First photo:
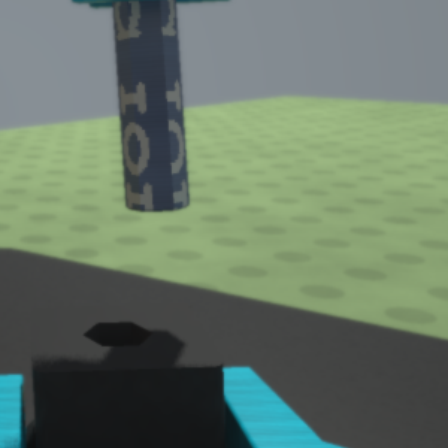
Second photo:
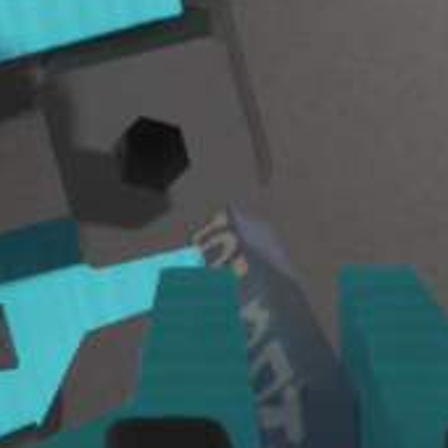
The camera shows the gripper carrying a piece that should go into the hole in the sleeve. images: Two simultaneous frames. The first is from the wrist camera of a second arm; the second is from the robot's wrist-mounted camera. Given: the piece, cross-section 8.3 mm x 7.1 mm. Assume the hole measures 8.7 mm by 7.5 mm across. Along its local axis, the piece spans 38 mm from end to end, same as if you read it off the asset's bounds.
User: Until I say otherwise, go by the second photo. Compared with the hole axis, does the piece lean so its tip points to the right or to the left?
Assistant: Left

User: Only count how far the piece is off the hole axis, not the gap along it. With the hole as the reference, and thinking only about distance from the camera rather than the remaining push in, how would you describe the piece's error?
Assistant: Further from the camera than the target

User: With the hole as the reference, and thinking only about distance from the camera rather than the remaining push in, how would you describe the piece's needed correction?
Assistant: Closer to the camera

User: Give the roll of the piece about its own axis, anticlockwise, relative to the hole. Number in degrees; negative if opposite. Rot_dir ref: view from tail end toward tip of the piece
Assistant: -9

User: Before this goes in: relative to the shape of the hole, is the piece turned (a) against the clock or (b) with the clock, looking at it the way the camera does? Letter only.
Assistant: b

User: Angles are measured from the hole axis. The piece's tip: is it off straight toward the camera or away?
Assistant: Away, by 2°.

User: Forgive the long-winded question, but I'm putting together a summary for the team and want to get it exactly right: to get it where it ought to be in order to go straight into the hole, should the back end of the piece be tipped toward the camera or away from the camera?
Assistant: Away

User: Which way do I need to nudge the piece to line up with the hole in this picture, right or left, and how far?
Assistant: Left, 8.3 mm

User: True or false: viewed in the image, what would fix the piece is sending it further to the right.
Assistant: False
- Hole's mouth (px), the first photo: (117, 333)
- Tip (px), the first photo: (157, 208)
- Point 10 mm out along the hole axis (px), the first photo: (114, 255)
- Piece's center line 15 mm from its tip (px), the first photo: (150, 94)
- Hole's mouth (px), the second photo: (151, 154)
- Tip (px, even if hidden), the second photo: (233, 248)
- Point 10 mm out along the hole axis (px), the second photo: (148, 185)
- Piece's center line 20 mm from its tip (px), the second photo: (267, 331)
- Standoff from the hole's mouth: 13.9 mm
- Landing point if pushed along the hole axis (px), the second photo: (229, 198)
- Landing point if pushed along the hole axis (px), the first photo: (161, 312)
